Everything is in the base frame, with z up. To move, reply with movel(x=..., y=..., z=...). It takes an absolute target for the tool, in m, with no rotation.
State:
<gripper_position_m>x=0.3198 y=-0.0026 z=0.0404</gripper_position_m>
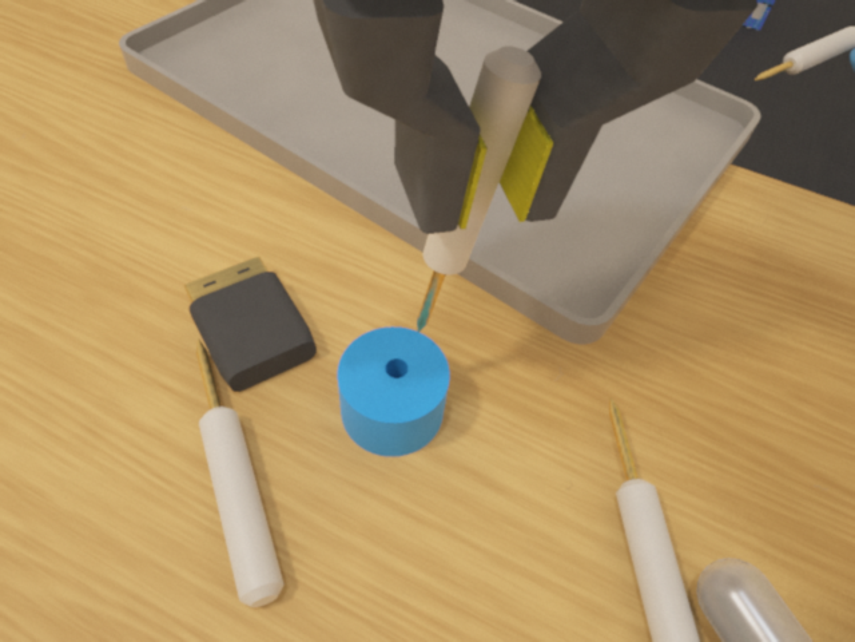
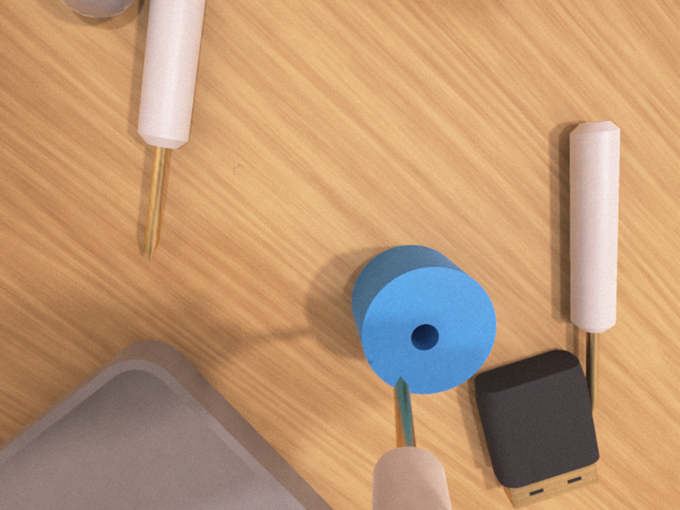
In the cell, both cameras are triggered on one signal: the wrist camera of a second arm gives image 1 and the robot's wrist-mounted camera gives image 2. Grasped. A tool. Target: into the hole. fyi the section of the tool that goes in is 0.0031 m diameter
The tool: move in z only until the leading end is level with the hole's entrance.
movel(x=0.3198, y=-0.0026, z=0.0328)
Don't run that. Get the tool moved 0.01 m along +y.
movel(x=0.3198, y=0.0074, z=0.0404)
